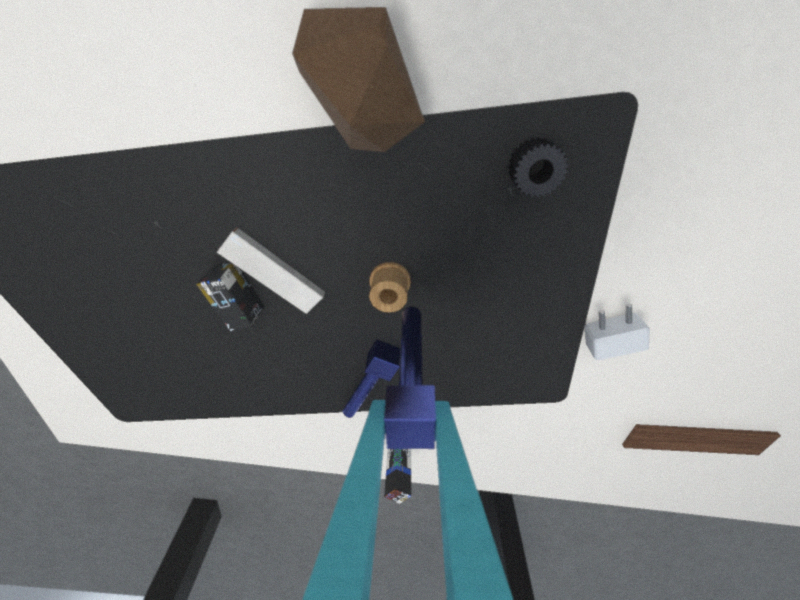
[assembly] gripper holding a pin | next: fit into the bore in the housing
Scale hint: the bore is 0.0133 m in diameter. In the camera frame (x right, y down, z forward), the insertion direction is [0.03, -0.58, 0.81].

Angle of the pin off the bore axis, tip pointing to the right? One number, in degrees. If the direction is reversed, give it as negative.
0.0

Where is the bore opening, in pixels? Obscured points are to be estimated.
(388, 297)

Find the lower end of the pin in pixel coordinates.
(411, 313)

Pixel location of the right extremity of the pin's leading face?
(421, 314)

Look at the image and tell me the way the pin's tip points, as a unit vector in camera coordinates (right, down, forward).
[0.03, -0.59, 0.81]

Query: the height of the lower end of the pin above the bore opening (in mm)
18.3 mm

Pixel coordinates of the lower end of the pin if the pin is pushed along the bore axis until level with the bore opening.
(412, 298)
